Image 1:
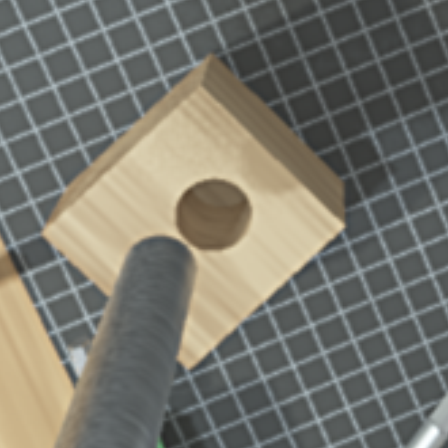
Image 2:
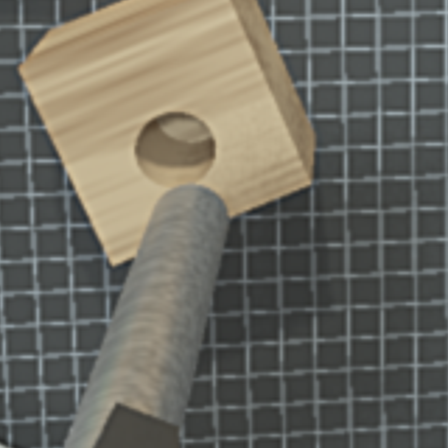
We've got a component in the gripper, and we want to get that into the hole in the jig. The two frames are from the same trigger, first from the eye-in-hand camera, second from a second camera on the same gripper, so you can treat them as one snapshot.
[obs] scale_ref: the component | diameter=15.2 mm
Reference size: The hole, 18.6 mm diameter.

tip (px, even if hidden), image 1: (160, 266)
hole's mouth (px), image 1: (213, 215)
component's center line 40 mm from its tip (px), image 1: (122, 394)
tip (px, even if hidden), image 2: (191, 216)
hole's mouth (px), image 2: (175, 149)
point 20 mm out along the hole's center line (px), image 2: (159, 194)
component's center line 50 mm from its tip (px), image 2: (138, 392)
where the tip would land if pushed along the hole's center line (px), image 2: (216, 134)
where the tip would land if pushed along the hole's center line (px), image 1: (184, 186)
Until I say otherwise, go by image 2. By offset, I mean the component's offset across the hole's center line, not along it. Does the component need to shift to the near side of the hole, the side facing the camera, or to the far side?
far
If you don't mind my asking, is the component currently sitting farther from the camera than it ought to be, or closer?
closer
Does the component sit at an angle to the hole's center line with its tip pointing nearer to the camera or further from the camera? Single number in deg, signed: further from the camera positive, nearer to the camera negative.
0
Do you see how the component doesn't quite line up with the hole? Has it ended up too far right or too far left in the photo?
It's ended up too far right.
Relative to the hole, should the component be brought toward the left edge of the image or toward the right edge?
It should be brought toward the left edge.
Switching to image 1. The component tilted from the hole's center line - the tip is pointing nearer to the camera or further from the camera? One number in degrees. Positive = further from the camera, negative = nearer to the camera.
0
